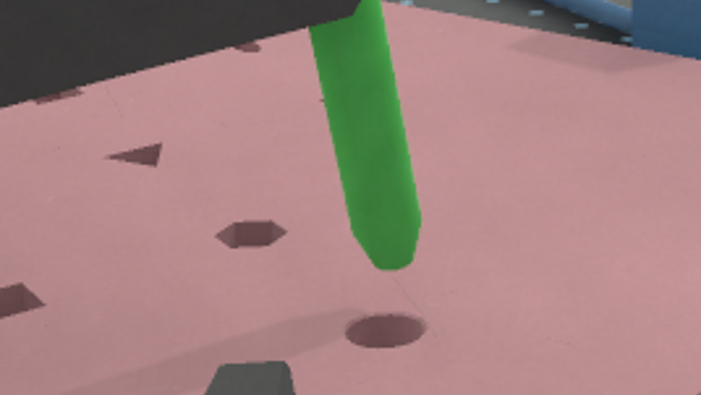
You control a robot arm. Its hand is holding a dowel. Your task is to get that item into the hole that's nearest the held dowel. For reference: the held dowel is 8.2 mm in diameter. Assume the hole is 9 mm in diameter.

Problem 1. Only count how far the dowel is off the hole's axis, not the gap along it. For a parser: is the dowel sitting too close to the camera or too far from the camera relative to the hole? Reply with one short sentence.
It is too far from the camera.
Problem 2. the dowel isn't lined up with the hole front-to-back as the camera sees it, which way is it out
back, away from the camera
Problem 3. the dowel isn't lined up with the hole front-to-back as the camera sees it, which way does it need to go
forward, toward the camera
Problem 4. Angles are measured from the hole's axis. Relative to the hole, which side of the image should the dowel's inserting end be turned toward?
Left
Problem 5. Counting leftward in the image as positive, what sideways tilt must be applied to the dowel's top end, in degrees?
-7°
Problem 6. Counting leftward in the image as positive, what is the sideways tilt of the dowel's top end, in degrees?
7°
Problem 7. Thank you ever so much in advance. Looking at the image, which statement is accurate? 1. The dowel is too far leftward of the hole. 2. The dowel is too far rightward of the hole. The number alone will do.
2
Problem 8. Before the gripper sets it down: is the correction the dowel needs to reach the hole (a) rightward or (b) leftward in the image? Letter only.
b
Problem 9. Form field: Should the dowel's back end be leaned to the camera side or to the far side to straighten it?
The back end should be leaned 9° to the far side.
